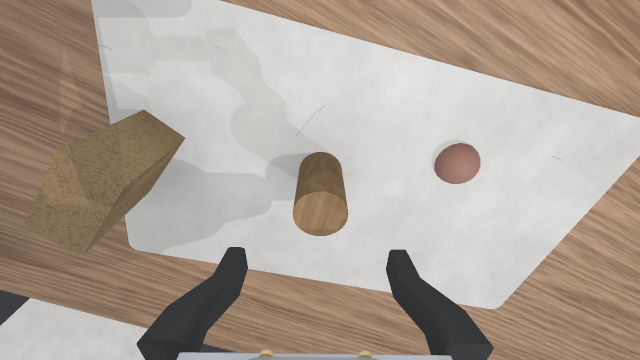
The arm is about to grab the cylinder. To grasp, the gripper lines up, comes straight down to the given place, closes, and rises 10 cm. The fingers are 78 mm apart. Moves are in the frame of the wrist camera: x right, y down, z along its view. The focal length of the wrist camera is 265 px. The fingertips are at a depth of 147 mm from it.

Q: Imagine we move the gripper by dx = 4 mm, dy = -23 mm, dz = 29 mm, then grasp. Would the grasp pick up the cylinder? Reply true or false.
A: true

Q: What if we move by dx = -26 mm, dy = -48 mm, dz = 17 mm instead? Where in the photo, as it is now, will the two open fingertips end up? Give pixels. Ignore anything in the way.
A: [211, 172] and [338, 174]

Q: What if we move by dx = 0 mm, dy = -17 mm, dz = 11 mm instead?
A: [251, 224] and [382, 226]

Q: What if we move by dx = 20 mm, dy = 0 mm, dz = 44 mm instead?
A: [291, 240] and [399, 242]

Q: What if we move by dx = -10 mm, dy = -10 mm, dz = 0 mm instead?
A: [228, 240] and [369, 242]

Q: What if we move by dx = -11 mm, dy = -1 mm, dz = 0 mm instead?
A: [226, 257] and [366, 259]

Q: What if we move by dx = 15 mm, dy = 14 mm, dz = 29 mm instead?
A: [281, 267] and [398, 268]

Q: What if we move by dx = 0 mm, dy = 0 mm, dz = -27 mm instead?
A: [229, 276] and [402, 279]

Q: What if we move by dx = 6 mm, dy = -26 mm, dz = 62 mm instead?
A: [275, 202] and [375, 203]
